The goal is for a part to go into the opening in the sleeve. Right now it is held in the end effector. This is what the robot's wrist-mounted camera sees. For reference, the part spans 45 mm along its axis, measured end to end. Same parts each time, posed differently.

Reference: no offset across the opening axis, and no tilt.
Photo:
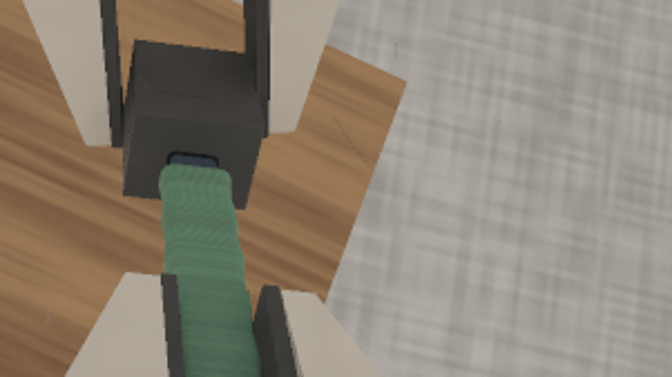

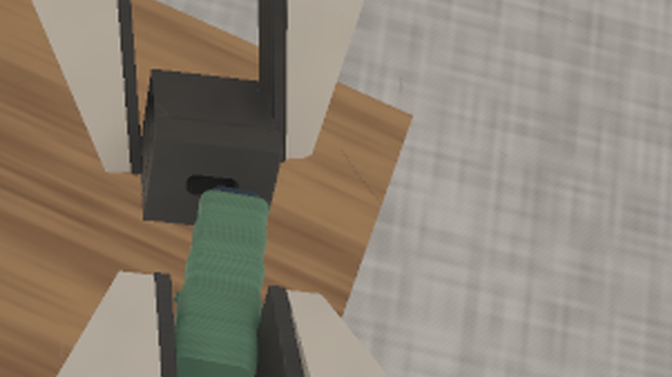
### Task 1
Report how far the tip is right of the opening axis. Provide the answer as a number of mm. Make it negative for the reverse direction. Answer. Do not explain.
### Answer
+2.7
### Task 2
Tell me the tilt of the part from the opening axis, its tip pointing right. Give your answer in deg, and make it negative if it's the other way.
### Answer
+8
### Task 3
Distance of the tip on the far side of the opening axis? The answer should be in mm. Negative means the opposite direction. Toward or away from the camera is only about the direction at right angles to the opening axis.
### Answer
+1.6
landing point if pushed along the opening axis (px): (235, 193)

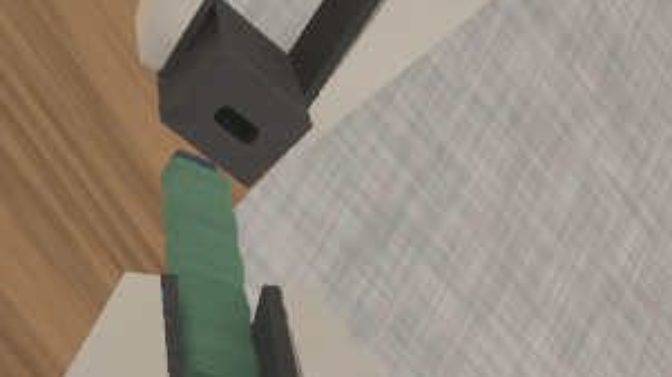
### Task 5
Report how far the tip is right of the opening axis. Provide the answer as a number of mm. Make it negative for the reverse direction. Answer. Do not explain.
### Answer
-6.1
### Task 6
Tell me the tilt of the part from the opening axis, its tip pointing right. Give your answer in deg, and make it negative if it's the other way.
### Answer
0
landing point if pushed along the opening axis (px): (190, 131)

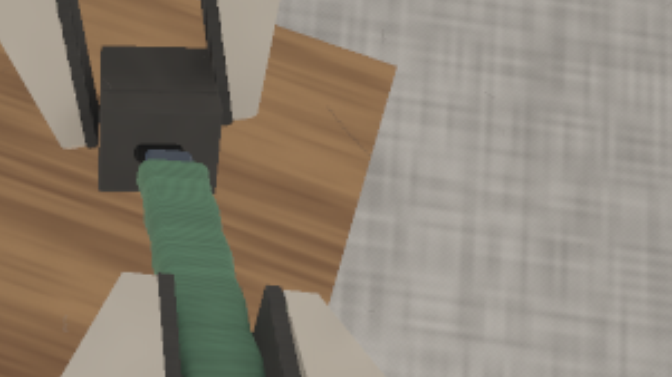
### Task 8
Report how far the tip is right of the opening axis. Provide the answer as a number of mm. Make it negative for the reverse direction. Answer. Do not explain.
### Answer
+1.1
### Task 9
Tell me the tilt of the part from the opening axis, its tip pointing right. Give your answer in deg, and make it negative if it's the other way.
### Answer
-4
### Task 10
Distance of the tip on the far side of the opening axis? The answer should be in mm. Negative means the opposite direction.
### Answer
-3.7
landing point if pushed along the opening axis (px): (165, 127)
